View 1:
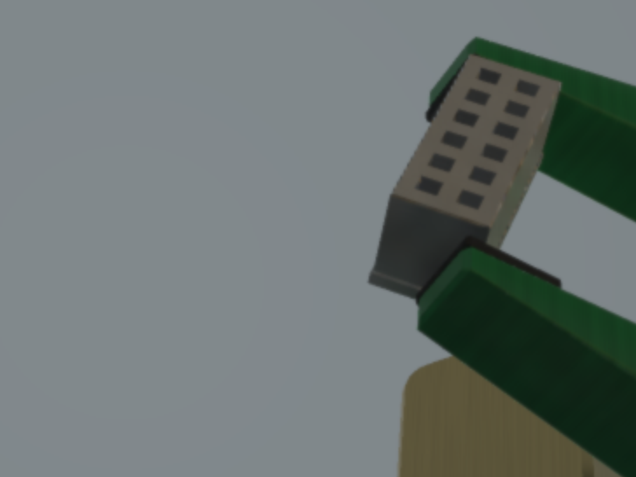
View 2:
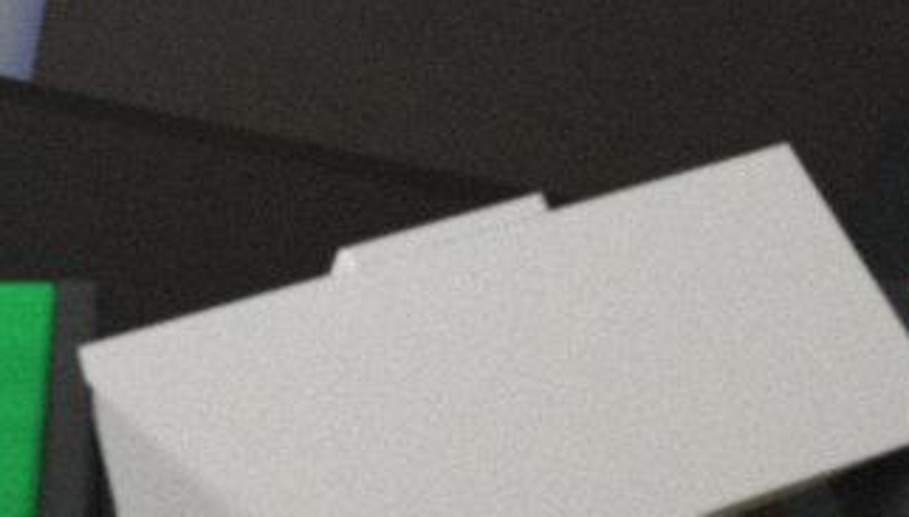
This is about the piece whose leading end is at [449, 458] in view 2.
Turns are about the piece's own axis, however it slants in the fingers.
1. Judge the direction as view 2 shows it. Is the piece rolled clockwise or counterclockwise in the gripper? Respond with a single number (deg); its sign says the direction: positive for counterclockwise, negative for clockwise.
+16
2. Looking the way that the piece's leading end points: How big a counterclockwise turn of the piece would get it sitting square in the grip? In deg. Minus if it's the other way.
-16
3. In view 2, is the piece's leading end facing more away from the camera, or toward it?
away
